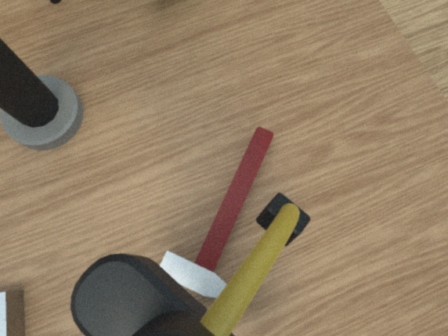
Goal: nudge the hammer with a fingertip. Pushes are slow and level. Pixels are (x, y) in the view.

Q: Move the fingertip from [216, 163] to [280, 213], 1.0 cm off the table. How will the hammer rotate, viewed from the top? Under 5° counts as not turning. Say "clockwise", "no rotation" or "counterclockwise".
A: clockwise
